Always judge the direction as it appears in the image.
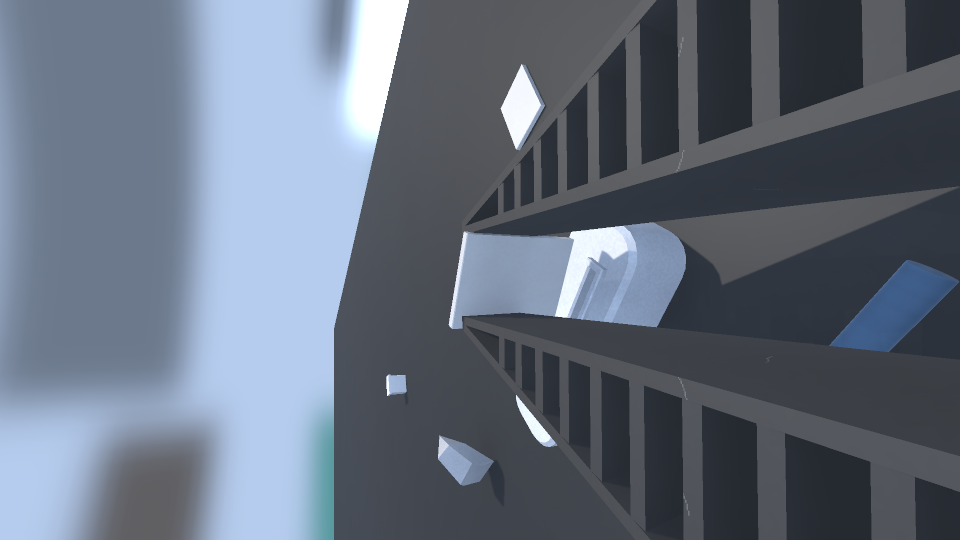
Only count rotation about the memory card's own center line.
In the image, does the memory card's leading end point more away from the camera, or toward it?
Away

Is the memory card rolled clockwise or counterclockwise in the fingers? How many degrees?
Clockwise, 21 deg

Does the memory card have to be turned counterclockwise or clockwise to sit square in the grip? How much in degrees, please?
Counterclockwise, 21 deg
